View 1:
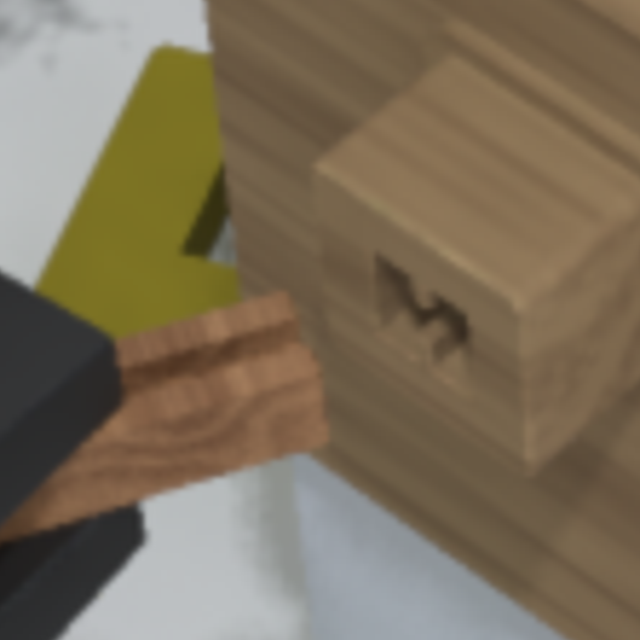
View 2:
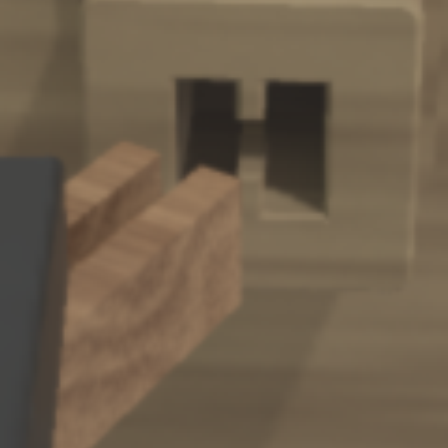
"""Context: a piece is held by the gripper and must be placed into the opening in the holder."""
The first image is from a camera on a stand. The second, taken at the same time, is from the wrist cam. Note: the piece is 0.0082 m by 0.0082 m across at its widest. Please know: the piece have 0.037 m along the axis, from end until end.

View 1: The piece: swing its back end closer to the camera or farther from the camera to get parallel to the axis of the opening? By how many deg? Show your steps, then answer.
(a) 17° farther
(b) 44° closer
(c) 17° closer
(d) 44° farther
If it were straight, the piece would be seen about 65° from end-on
It's seen about 82° from end-on
Its back end leans 82 - 65 = 17° farther from the camera, so its tip points closer to the camera
=> c

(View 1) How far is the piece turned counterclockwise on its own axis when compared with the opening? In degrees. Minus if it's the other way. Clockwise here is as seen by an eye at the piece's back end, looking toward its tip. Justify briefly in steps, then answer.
Across its tip, its midline runs from [292, 325] to [327, 408]
Matched to the opening, that would run from [292, 325] to [327, 408]
So it's rolled about 0°
=> 0

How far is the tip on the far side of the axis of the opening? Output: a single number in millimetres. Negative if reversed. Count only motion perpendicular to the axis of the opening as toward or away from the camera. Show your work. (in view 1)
View 1: tip at [309, 366], opening at [420, 324]
View 2: tip at [184, 218], opening at [249, 149]
Let g be the gap along the axis, d the offset away from view 1's camera, and s the offset downward in view 1
s ≈ -2.9 mm
In view 1 it looks 8.0 mm out along the axis: 0.9 g + 0.44 d = 8.0
In view 2 it looks 4.3 mm out along the axis: 0.5 g + 0.77 d + 0.39 s = 4.3
Solving: g = 8.0 mm, d = 1.9 mm
=> 1.9

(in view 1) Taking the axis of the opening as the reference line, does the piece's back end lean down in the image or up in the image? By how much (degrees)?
24° up
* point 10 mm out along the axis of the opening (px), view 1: [325, 406]
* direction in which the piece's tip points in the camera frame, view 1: [0.93, -0.28, 0.24]
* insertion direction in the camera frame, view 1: [0.64, -0.60, 0.49]
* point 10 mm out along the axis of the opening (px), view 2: [241, 238]
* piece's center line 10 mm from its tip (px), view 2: [83, 305]
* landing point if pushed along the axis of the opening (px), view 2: [195, 148]
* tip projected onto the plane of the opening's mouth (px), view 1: [386, 301]

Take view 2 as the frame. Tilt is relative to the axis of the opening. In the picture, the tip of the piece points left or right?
right

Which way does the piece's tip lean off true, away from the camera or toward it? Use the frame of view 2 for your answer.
Toward

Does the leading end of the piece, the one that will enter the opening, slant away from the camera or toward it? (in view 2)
toward
